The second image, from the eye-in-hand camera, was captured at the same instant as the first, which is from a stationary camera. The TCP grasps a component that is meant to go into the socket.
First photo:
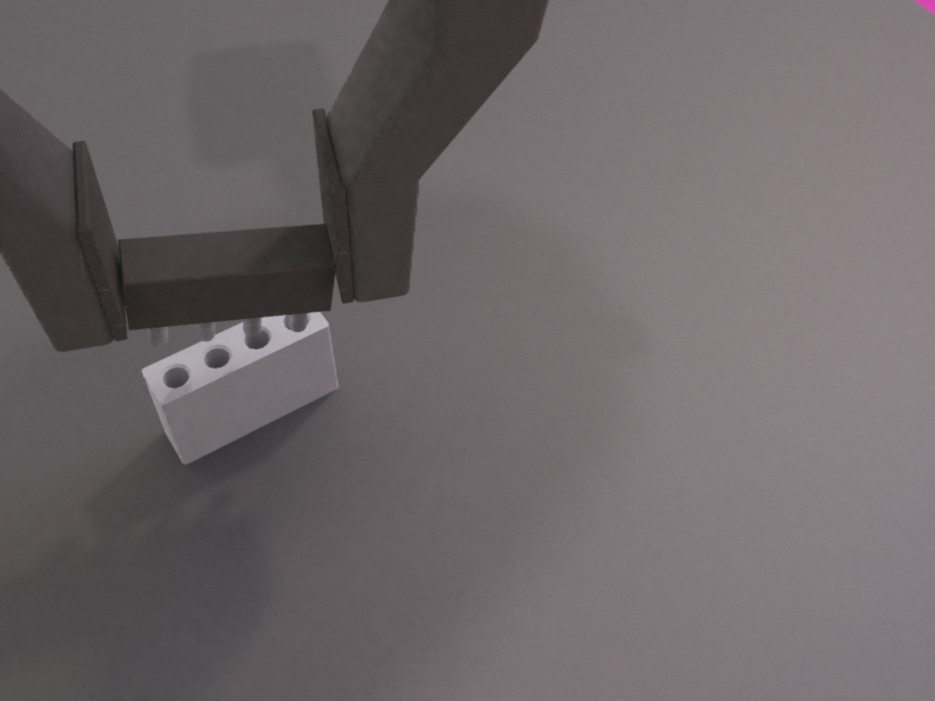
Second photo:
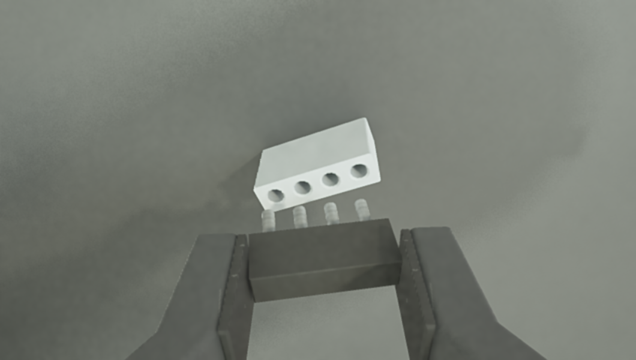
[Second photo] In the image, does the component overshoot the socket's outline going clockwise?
Yes.
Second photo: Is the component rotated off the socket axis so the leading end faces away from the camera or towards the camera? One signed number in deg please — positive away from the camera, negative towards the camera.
-6
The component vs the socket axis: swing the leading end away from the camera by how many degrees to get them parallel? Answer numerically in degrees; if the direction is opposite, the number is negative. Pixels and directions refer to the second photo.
+6
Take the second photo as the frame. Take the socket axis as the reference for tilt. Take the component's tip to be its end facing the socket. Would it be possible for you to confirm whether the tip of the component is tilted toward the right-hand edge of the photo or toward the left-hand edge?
It is tilted toward the left-hand edge.
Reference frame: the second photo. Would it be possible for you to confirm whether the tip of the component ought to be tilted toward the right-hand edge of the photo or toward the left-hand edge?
It ought to be tilted toward the right-hand edge.
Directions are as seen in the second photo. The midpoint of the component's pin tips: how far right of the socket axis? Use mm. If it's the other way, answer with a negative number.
-0.2
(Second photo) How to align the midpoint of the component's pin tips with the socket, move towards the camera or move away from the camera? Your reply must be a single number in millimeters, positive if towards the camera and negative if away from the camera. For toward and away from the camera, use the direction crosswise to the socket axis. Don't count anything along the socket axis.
+2.2
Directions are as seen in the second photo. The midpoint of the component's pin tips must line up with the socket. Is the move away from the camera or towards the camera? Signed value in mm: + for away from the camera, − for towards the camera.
-2.2
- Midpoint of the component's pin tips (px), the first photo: (229, 331)
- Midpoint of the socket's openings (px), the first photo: (236, 347)
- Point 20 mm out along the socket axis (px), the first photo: (217, 274)
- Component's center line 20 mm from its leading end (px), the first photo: (228, 263)
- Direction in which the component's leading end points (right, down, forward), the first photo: [-0.17, 0.54, 0.83]
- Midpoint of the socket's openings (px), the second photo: (316, 184)
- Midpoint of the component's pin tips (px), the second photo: (314, 208)
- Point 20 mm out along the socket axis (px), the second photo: (314, 236)
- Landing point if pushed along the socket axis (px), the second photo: (315, 191)
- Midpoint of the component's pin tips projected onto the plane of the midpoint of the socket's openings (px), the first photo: (235, 356)
